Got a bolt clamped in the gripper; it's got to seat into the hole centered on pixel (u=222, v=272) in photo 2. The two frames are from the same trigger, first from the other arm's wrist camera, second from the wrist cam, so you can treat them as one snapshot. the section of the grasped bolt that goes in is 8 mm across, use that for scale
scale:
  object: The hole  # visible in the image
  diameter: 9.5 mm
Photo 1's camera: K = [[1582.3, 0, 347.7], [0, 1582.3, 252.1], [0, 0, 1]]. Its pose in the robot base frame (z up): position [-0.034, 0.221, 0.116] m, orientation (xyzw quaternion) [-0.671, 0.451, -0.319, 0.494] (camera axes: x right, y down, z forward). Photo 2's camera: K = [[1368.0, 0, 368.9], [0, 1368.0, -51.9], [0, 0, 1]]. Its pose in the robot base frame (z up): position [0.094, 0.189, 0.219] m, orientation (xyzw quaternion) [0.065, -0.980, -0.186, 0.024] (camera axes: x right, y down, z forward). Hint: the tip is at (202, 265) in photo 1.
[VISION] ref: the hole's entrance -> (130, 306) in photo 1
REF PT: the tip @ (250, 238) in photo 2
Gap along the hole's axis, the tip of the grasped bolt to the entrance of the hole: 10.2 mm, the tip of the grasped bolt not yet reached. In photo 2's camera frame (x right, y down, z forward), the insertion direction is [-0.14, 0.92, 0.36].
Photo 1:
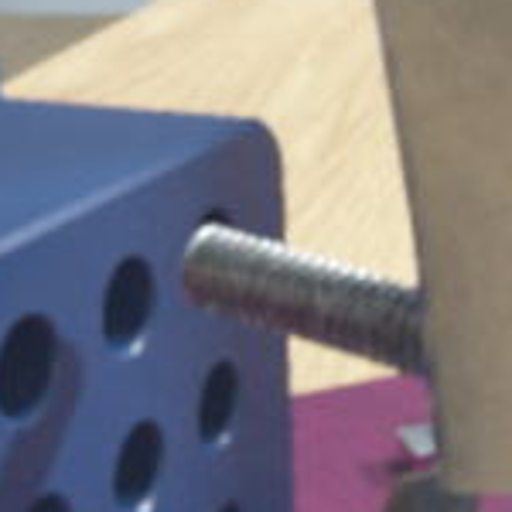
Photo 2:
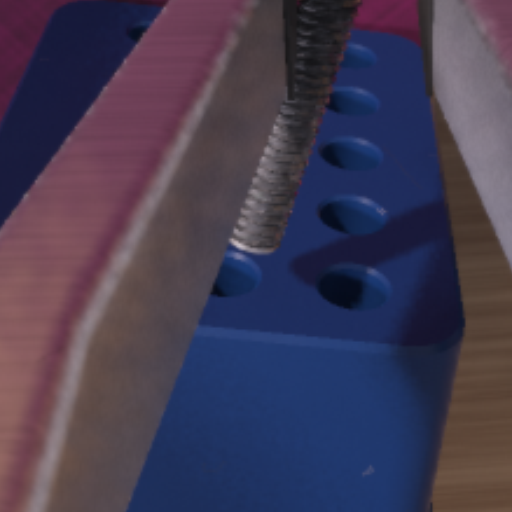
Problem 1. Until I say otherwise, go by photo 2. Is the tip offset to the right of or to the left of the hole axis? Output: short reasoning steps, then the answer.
Tip at (250, 238), hole at (222, 272)
Gap along the axis ≈ 10.2 mm
Pushed straight in, it lands at (242, 304)
Its miss has a component of 23.3 px to the right
Scale that way ≈ 7.49 px/mm
Offset = 23.3 / 7.49 = 3.1 mm
Answer: Right

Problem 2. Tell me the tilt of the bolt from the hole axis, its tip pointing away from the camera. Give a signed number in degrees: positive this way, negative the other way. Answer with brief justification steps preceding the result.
If it were straight, the bolt would be seen about 56° from end-on
It's seen about 62° from end-on
Its rear end leans 62 - 56 = 6° further from the camera, so its tip points nearer to the camera
Answer: -6

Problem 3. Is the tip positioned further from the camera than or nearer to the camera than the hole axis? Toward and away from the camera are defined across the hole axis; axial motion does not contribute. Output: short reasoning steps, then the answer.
Photo 2: tip at (250, 238), hole at (222, 272)
Photo 1: tip at (202, 265), hole at (130, 306)
Let g be the gap along the axis, d the offset away from photo 2's camera, and s the offset to the right in photo 2
s ≈ 3.1 mm
In photo 2 it looks 4.6 mm out along the axis: 0.82 g + 0.58 d - 0.01 s = 4.6
In photo 1 it looks -4.8 mm across the axis (down is positive): 0.92 d + 0.38 s = -4.8
Solving: g = 10.2 mm, d = -6.5 mm
Answer: Nearer

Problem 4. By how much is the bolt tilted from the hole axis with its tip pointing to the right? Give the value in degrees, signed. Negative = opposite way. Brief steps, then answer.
Tip at (250, 238)
30 mm back along its center line: (319, 29)
If it were straight, that would be at (276, 29)
The difference has a component of 43.5 px to the right
At about 8.18 px/mm, that's 43.5 / 8.18 = 5.3 mm
Its rear end leans asin(5.3 / 30) = 10° that way, so its tip points to the left
Answer: -10
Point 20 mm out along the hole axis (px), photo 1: (312, 331)
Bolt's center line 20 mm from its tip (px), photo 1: (381, 320)
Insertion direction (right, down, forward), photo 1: [-0.92, -0.11, 0.37]
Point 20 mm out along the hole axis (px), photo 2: (237, 144)
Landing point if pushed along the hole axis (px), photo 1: (109, 254)

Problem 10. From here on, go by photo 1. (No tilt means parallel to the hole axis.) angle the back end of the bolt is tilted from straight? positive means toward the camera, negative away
+8°

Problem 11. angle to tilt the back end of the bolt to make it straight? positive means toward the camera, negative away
-8°

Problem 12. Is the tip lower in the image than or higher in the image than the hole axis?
Higher
